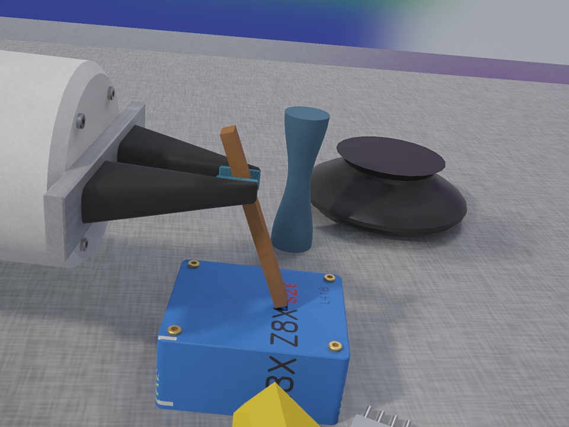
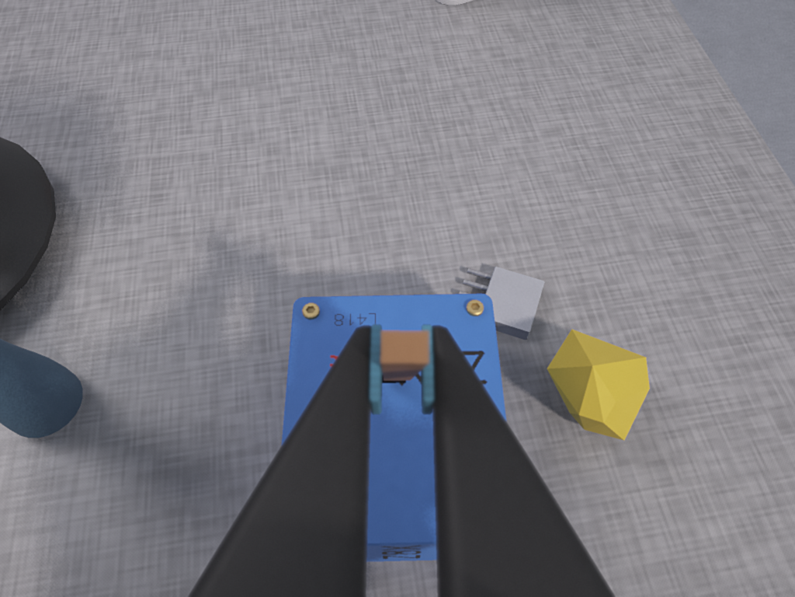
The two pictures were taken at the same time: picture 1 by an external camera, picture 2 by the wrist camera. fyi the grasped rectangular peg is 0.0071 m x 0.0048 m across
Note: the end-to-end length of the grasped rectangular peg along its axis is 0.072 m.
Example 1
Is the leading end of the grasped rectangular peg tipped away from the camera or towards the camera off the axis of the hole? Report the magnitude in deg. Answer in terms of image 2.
21° away
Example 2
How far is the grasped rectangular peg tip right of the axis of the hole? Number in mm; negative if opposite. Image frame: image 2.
1
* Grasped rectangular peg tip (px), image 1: (281, 301)
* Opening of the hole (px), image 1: (281, 305)
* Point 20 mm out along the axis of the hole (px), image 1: (286, 260)
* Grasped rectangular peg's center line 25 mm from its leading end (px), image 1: (264, 247)
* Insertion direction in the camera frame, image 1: [-0.11, 0.90, 0.43]
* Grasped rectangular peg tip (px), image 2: (397, 371)
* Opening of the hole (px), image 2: (392, 374)
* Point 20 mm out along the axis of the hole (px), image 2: (391, 341)
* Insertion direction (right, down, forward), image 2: [0.00, 0.51, 0.86]
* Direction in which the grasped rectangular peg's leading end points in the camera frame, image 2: [-0.02, 0.17, 0.98]
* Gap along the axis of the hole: 2 mm
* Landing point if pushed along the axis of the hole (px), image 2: (397, 375)
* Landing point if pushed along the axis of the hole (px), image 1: (280, 307)
